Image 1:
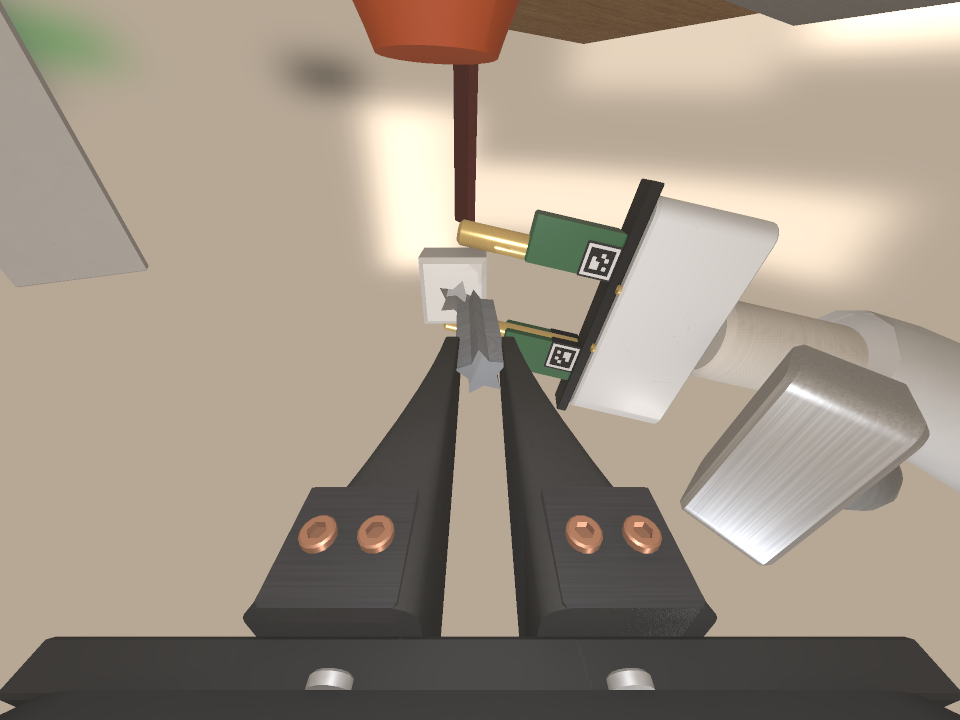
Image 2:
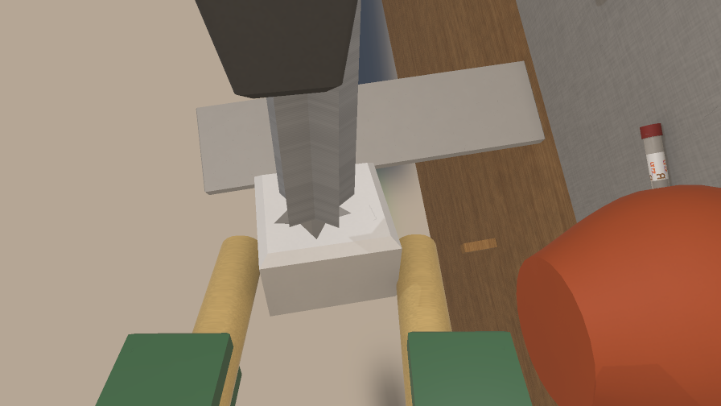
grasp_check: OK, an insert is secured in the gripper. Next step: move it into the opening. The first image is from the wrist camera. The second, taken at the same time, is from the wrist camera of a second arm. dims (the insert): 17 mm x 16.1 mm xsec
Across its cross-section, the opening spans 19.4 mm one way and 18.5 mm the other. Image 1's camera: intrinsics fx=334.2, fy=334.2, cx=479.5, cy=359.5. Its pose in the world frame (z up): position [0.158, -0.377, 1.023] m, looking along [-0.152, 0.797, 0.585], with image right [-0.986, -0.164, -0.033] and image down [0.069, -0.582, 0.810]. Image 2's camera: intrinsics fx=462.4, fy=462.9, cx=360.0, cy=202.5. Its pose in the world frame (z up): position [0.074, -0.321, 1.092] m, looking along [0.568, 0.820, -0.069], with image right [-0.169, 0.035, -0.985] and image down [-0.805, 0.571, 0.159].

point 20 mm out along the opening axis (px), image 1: [454, 315]
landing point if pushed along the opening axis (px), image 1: [476, 298]
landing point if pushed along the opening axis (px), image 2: [318, 237]
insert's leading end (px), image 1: [475, 307]
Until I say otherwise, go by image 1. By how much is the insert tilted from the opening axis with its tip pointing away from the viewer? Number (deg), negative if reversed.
1
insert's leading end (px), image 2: [316, 202]
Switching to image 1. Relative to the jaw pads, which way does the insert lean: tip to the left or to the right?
left
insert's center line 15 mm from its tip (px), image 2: [313, 151]
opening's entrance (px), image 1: [456, 299]
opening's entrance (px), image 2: [311, 209]
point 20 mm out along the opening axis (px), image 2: [306, 147]
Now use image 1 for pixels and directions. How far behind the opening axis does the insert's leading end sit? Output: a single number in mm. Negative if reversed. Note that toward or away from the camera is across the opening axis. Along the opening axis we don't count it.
-2
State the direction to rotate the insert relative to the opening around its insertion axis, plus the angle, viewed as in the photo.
clockwise, 25°
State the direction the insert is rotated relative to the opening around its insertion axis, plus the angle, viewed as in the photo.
counterclockwise, 25°
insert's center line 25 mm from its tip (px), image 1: [478, 330]
